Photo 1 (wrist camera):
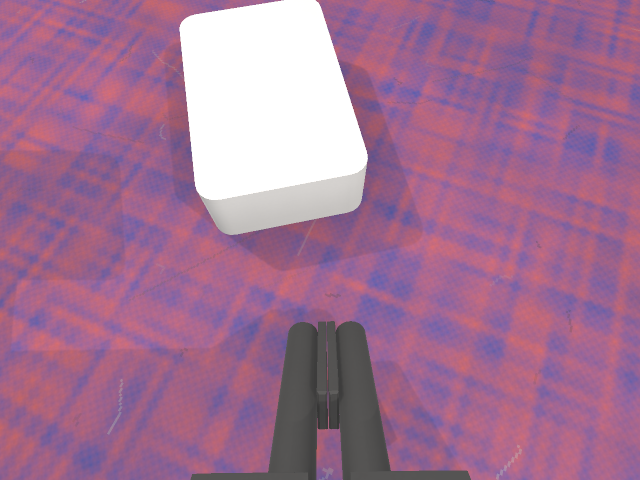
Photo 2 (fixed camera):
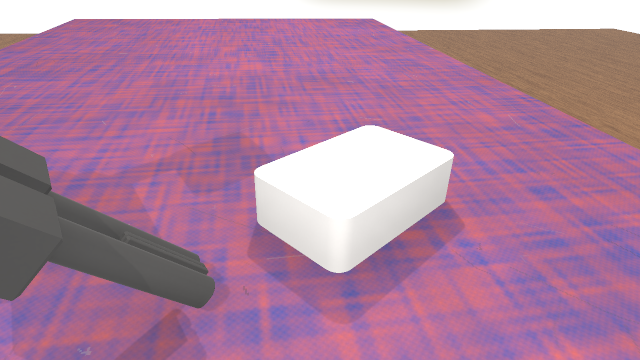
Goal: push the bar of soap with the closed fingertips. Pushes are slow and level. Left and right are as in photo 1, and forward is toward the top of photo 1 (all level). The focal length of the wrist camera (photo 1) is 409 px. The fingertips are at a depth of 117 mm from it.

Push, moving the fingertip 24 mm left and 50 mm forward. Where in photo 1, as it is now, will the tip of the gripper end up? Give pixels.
[253, 186]

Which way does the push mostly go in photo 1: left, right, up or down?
up

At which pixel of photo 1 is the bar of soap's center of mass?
[269, 110]

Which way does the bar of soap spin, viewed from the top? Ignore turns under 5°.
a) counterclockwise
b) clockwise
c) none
b
